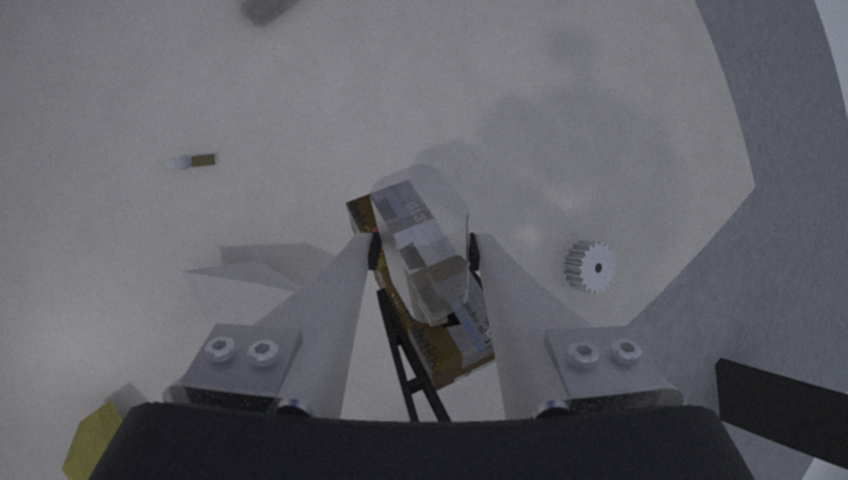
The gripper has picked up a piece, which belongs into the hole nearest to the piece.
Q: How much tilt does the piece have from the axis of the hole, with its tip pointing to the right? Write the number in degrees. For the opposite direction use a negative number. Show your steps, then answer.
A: Tip at [432, 313]
50 mm back along its center line: [422, 238]
If it were straight, that would be at [429, 236]
The difference has a component of 6.6 px to the left
At about 3.34 px/mm, that's 6.6 / 3.34 = 2.0 mm
Its rear end leans asin(2.0 / 50) = 2° that way, so its tip points to the right
=> 2

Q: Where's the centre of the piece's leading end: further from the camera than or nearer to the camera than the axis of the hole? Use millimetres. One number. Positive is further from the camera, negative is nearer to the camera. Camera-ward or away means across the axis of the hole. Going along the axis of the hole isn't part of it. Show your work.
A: Tip at [432, 313], hole at [444, 313]
Gap along the axis ≈ 4.3 mm
Pushed straight in, it lands at [432, 318]
Its miss has a component of 5.5 px nearer to the camera
Scale that way ≈ 2.17 px/mm
Offset = 5.5 / 2.17 = 2.5 mm
=> -2.5

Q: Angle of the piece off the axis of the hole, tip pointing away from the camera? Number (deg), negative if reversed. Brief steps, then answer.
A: If it were straight, the piece would be seen about 28° from end-on
It's seen about 27° from end-on
Its rear end leans 28 - 27 = 1° nearer to the camera, so its tip points further from the camera
=> 1

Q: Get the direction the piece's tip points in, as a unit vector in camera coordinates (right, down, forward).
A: [0.07, 0.59, 0.80]

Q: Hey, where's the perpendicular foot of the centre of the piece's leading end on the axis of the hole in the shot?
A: [444, 308]
